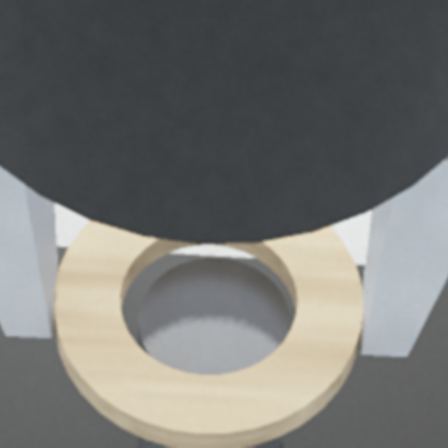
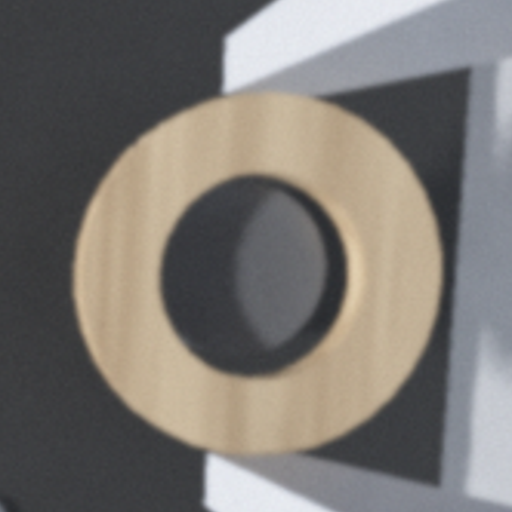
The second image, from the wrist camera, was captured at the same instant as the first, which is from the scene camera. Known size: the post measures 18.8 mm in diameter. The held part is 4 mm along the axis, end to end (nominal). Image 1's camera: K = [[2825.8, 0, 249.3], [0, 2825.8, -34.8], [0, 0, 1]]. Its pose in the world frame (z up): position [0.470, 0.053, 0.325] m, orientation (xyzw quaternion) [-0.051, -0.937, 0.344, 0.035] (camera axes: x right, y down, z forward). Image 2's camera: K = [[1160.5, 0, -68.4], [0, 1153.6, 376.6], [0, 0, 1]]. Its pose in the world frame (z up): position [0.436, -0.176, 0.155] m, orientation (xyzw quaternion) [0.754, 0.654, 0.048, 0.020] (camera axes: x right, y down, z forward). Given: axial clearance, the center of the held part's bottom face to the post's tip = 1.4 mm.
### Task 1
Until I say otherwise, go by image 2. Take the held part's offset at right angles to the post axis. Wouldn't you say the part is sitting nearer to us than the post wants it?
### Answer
No

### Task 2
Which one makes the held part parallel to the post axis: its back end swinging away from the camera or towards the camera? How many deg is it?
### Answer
away, 0.1°

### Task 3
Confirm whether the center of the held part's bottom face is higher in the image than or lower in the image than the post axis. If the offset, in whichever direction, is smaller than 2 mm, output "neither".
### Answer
neither
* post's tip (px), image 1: (214, 320)
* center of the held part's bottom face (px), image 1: (208, 318)
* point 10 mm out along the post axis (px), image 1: (216, 274)
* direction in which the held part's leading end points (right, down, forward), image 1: [-0.03, 0.65, 0.76]
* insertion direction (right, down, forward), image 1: [-0.03, 0.65, 0.76]
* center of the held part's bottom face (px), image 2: (249, 276)
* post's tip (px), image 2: (239, 269)
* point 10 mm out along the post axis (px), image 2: (271, 269)
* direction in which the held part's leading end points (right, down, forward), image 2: [-0.05, -0.10, 0.99]
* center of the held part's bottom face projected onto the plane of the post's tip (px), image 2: (245, 276)
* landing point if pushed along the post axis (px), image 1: (207, 324)

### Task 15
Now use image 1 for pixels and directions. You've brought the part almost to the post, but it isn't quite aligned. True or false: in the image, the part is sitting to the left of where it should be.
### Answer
True

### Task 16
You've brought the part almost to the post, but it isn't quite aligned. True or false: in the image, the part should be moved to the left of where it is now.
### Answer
False
